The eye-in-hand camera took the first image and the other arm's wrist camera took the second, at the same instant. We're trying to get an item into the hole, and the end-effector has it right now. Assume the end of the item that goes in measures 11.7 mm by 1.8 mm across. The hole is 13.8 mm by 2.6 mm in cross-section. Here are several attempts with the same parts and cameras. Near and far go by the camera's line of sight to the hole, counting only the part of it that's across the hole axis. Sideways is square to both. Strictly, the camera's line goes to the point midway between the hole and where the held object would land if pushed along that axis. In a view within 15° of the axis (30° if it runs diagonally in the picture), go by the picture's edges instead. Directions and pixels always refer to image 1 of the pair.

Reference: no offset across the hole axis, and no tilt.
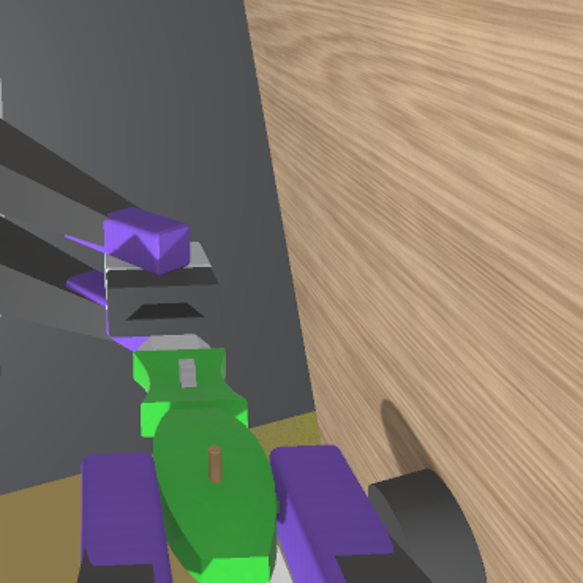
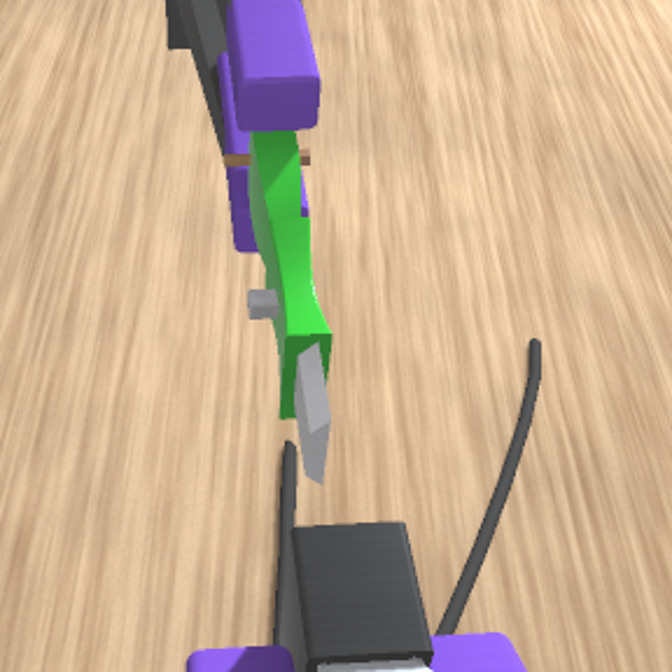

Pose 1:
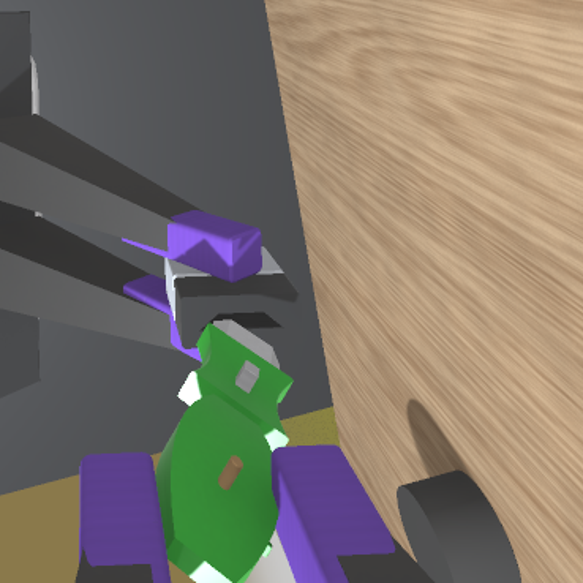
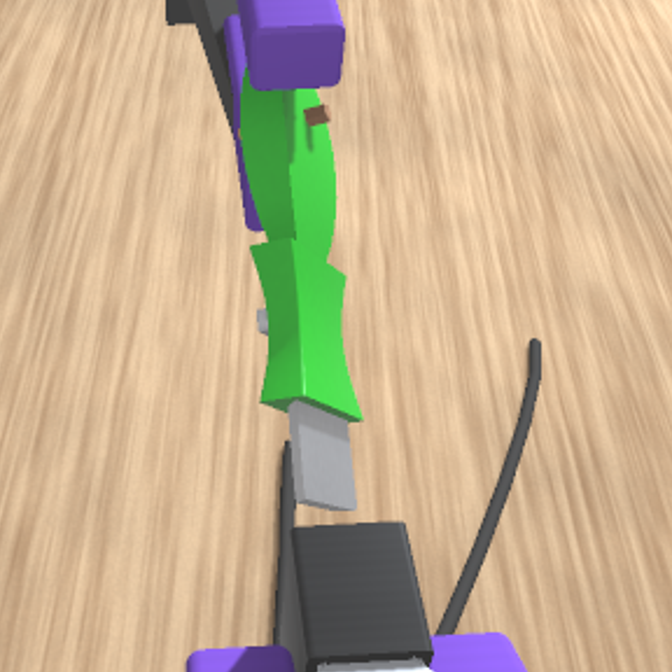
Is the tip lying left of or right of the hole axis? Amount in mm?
left, 0.1 mm

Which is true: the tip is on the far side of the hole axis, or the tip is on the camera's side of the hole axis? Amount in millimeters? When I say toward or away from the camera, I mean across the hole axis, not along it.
camera's side, 0.3 mm
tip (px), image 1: (249, 337)
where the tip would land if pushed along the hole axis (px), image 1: (240, 319)
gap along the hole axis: 6.2 mm

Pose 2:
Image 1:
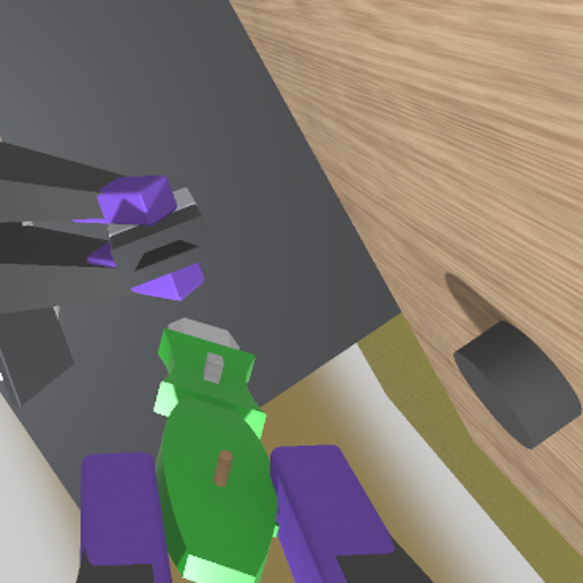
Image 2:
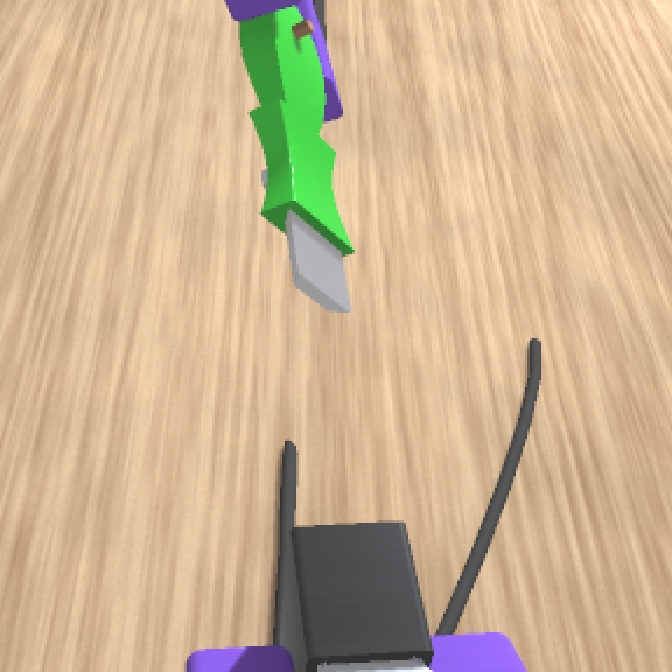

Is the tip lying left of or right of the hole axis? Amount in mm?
right, 2.3 mm

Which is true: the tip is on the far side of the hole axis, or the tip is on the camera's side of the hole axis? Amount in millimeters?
far side, 3.1 mm
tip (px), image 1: (204, 328)
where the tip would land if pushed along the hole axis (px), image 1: (179, 263)
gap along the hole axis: 28.9 mm

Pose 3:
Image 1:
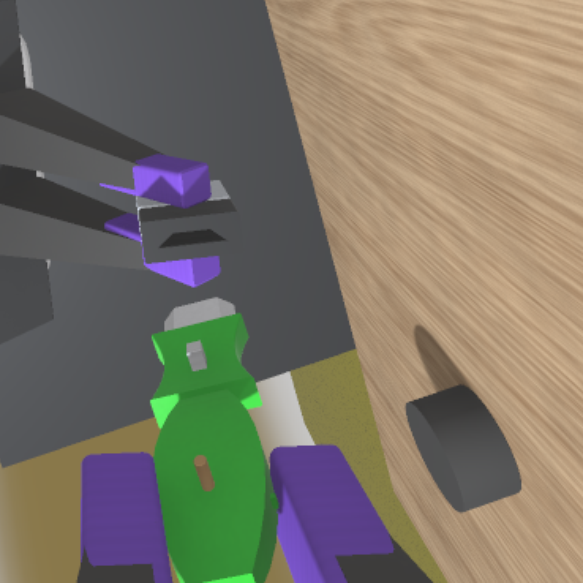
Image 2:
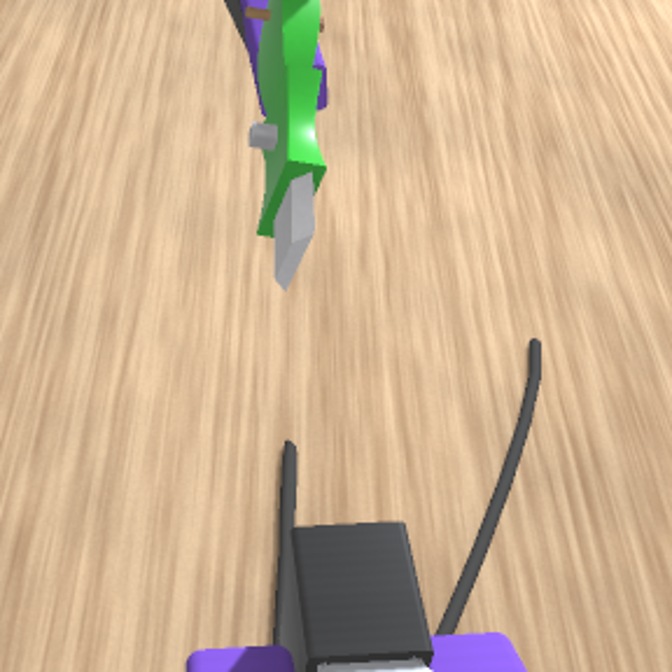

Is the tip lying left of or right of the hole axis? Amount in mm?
left, 3.0 mm
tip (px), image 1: (197, 307)
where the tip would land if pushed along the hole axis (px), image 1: (177, 239)
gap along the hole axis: 29.2 mm
